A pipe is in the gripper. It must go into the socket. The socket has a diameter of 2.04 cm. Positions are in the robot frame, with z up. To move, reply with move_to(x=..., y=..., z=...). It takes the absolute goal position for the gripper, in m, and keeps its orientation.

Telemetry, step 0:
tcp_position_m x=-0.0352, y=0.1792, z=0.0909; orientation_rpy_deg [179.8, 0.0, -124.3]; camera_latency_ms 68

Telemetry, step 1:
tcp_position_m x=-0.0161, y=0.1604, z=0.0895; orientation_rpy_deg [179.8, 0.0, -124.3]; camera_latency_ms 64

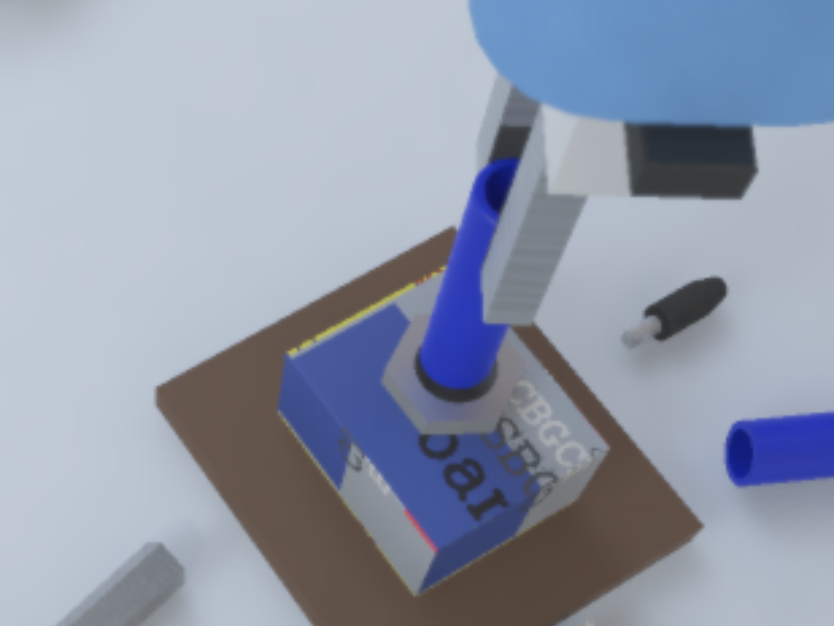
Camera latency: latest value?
64 ms
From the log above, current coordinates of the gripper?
x=-0.0161, y=0.1604, z=0.0895
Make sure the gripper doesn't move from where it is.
move_to(x=-0.0161, y=0.1604, z=0.0895)
